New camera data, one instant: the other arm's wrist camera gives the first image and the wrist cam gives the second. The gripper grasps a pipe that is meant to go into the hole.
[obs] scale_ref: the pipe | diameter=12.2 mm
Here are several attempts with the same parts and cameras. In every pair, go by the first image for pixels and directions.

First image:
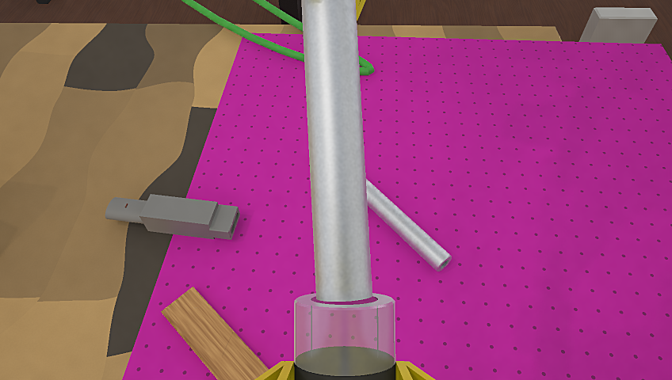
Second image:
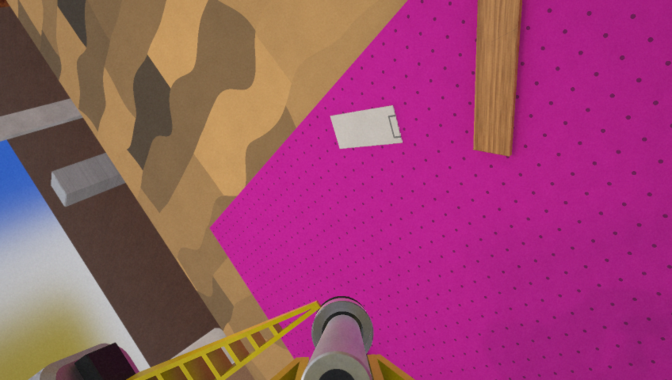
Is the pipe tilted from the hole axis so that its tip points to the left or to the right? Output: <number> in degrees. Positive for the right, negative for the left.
3
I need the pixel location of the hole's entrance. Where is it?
(344, 298)
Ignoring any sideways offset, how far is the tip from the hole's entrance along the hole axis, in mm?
0.5 mm

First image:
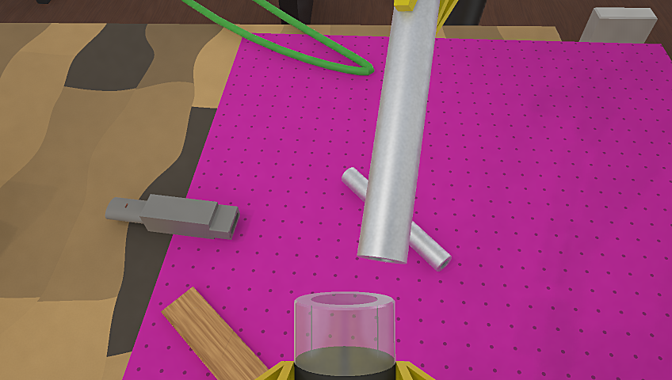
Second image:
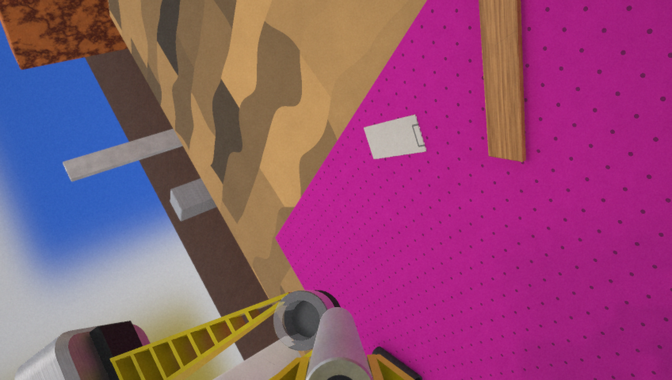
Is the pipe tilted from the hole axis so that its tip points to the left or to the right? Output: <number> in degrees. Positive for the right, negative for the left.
-9
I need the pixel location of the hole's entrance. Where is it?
(344, 298)
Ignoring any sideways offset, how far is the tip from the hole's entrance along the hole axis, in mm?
7.4 mm

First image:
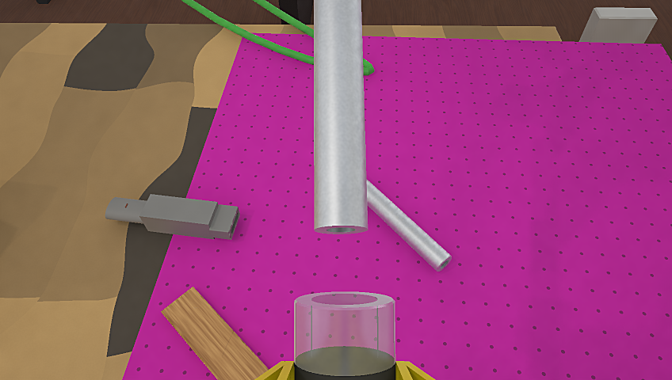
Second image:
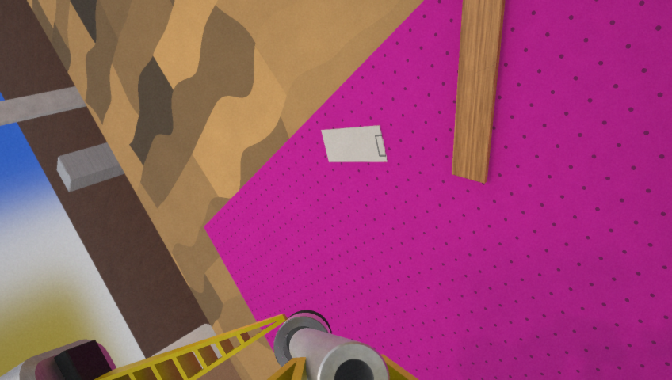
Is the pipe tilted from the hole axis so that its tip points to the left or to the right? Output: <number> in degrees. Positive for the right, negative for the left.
1
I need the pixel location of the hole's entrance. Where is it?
(344, 298)
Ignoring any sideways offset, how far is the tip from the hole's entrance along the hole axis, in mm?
14.7 mm
